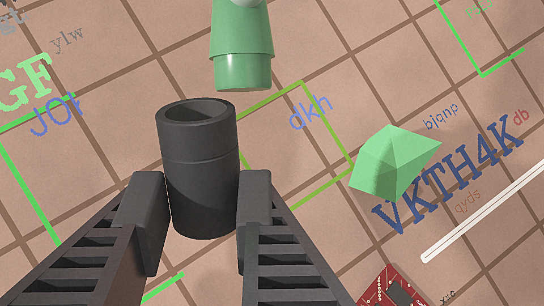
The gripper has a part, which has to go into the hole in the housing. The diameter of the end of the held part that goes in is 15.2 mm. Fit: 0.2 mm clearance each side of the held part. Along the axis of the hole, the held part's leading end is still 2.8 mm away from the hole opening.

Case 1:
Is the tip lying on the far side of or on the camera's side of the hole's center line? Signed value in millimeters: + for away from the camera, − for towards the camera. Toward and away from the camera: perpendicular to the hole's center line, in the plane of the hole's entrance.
4
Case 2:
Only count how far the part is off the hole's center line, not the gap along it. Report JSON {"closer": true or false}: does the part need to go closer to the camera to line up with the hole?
{"closer": true}
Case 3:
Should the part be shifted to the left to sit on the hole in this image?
Yes
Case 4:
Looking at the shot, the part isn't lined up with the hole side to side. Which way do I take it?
Left
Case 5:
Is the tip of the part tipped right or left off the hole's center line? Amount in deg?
3° left
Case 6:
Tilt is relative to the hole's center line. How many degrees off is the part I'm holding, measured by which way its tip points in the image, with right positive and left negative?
-3°
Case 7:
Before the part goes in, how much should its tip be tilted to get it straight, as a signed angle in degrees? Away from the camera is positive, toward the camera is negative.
+22°
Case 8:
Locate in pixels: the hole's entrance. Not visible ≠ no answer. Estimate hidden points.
(195, 109)
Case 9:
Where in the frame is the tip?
(243, 89)
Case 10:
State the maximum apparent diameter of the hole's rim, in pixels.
61
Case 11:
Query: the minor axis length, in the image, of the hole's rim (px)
20
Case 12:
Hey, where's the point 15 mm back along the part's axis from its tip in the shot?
(240, 32)
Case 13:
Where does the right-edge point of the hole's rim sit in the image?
(225, 107)
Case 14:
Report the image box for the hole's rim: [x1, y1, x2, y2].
[164, 100, 225, 121]
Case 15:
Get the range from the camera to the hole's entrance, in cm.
11.9 cm
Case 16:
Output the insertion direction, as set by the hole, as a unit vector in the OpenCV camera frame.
[0.05, 0.90, 0.43]
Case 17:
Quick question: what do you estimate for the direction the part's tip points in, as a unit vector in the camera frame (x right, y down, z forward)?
[0.04, 1.00, 0.06]
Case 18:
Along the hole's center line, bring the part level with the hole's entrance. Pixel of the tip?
(244, 100)
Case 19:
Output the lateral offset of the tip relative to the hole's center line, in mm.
14
